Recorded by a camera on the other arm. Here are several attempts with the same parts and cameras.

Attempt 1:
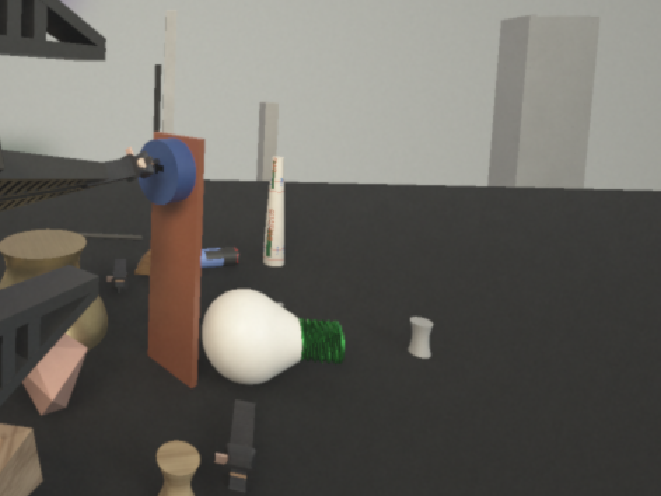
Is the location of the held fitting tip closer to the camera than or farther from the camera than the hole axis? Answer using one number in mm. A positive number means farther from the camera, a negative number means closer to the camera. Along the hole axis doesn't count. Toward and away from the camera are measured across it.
-1
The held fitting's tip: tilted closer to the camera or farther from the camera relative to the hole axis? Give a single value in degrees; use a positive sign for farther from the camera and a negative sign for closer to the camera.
12.5
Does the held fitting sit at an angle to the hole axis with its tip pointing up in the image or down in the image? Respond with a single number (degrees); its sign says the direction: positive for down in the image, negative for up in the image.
-3.3
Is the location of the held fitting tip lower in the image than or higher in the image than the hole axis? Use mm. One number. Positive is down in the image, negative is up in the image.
-4
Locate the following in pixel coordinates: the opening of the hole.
(159, 167)
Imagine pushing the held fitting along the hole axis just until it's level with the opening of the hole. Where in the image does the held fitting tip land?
(159, 161)

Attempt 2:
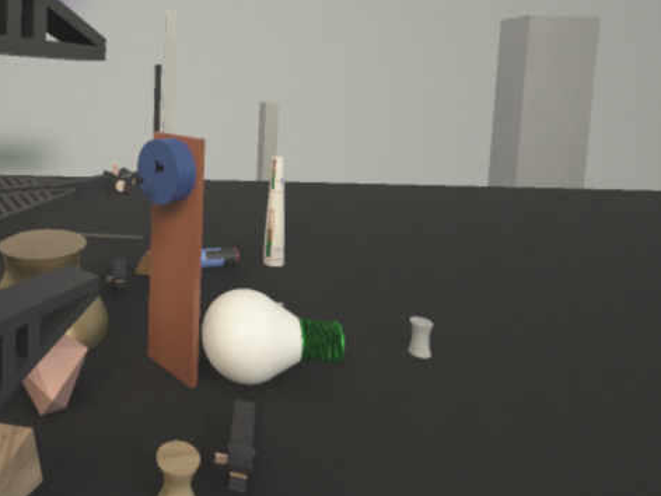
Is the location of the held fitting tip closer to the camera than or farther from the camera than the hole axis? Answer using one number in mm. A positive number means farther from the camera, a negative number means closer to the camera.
1
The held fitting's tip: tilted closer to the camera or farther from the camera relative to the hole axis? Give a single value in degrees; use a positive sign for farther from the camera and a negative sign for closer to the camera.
2.2
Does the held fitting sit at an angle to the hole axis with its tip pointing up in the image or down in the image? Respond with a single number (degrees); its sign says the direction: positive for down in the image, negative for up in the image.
-1.8
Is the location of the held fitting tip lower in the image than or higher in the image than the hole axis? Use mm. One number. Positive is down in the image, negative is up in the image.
5
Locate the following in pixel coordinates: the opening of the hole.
(159, 167)
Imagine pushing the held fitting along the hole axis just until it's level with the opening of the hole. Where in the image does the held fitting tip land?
(159, 175)

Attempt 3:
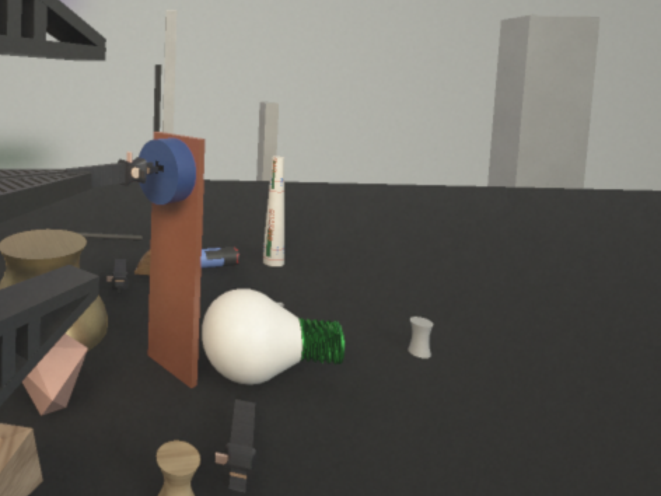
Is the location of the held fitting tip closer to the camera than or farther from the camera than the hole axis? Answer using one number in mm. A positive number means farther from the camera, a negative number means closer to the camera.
0
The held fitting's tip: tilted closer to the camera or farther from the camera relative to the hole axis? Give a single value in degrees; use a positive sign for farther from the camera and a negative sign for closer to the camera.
0.0
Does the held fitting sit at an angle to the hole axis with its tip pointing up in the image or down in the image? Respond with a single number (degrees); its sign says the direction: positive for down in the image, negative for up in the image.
0.0
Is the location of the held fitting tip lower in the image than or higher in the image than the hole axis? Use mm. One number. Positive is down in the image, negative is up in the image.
0
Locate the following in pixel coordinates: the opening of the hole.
(159, 167)
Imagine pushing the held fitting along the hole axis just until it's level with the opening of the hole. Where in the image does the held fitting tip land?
(159, 167)

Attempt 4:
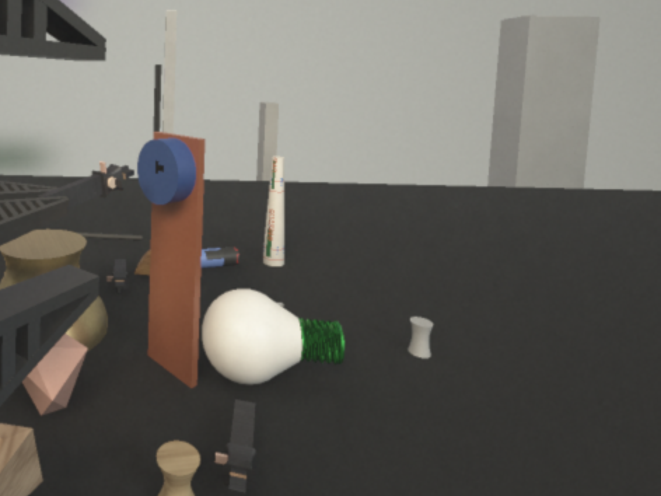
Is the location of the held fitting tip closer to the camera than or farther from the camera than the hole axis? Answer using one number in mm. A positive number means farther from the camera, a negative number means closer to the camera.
2
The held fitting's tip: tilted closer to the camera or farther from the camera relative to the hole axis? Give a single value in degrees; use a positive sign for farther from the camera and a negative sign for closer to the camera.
2.7
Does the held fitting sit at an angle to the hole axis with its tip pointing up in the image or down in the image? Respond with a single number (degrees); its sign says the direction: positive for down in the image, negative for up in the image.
-11.6
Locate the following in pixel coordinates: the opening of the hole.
(159, 167)
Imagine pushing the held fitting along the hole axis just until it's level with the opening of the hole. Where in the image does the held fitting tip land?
(157, 168)

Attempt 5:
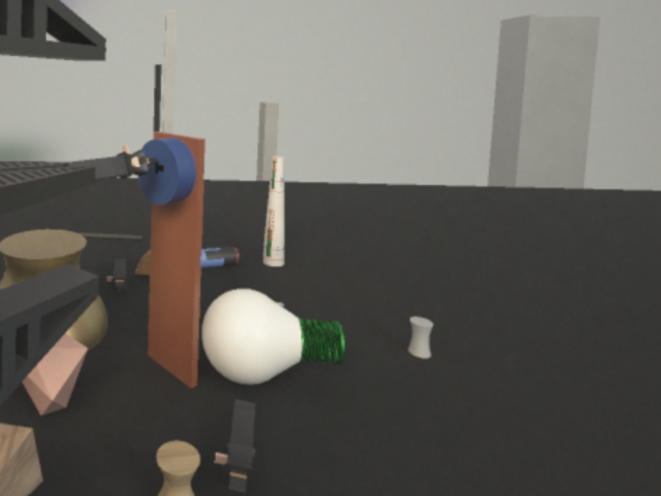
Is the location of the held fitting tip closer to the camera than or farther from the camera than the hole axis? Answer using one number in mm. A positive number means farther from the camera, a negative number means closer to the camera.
-1
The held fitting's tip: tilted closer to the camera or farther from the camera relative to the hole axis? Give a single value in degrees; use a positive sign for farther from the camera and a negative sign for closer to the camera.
4.1
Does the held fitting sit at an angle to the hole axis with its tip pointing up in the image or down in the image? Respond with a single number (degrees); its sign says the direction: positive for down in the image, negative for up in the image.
-1.3
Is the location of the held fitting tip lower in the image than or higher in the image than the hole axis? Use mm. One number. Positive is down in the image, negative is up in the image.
-4
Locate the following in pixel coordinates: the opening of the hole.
(159, 167)
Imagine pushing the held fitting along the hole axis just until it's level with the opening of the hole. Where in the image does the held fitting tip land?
(160, 160)

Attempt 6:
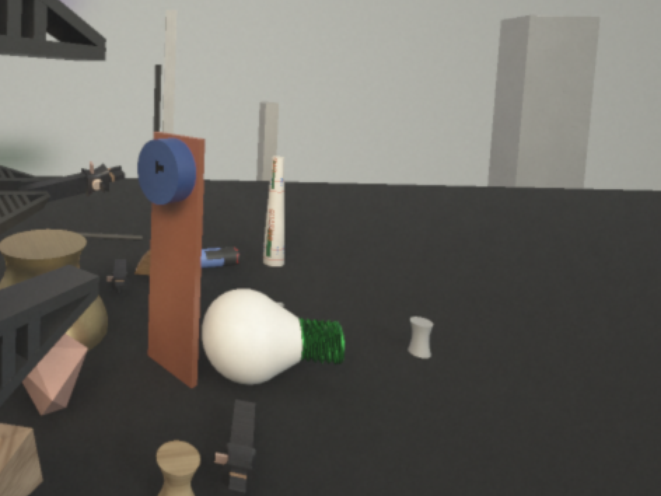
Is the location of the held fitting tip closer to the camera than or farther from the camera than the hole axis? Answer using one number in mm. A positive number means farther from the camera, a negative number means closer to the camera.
5
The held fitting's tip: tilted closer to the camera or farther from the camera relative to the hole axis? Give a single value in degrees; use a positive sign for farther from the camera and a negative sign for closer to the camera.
-13.1
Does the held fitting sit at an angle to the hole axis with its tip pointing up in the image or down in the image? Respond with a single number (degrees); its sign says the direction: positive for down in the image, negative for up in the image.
-5.7
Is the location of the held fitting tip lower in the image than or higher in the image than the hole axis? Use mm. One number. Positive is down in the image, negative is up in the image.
0
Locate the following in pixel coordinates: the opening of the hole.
(159, 167)
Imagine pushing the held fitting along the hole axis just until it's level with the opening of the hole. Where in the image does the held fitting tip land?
(155, 169)

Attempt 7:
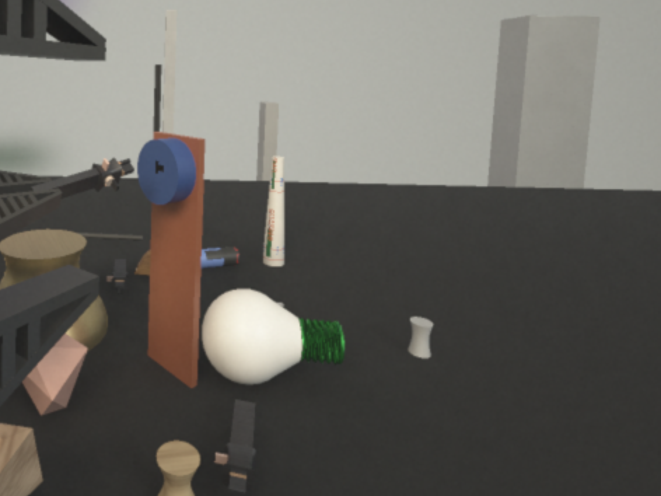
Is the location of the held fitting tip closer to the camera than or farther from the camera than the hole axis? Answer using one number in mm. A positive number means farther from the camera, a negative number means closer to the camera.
-4
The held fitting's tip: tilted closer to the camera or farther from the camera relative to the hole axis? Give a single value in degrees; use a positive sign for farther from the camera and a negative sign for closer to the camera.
-3.4
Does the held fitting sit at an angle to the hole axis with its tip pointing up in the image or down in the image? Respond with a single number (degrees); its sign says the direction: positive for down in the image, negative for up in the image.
-9.1
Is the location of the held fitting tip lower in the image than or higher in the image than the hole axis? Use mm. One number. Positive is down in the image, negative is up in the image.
-3
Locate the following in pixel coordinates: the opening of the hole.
(159, 167)
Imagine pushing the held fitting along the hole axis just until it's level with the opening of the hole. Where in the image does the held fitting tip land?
(163, 162)

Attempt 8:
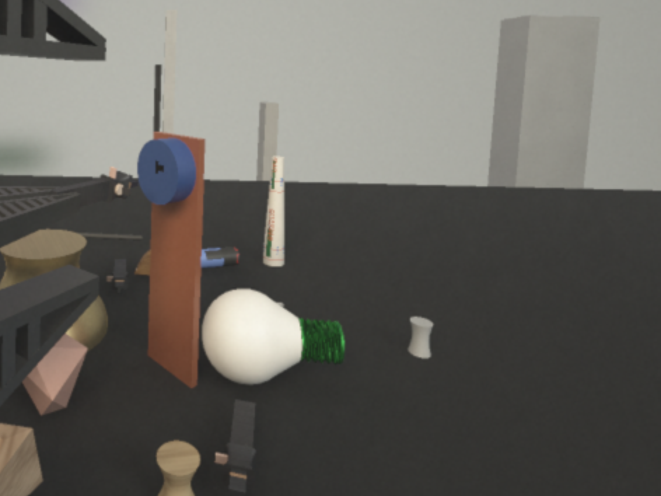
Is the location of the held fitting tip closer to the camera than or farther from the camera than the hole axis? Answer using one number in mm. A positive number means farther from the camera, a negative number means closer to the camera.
2
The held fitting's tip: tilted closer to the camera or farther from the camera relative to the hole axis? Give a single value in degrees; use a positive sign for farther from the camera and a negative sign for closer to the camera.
12.4
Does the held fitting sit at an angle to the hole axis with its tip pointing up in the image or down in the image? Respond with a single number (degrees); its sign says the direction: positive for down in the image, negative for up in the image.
-3.5
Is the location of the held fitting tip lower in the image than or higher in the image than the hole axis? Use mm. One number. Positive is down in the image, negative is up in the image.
6
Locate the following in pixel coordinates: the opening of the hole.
(159, 167)
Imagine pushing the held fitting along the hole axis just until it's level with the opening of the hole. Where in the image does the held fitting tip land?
(158, 178)
